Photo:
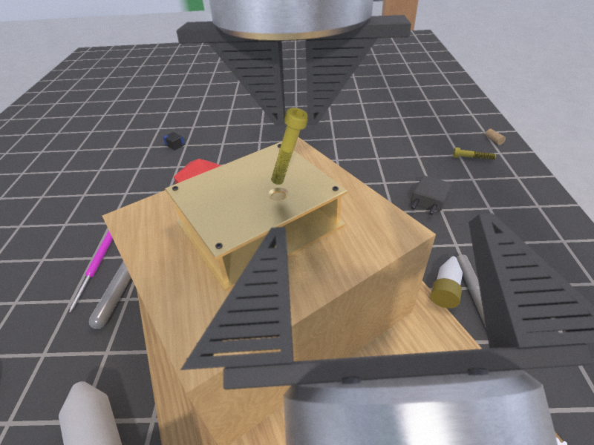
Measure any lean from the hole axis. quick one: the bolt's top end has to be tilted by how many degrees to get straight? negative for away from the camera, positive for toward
-4°
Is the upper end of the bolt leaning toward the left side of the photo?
No
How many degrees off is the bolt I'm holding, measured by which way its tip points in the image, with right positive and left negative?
-18°
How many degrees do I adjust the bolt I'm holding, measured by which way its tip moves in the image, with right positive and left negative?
18°
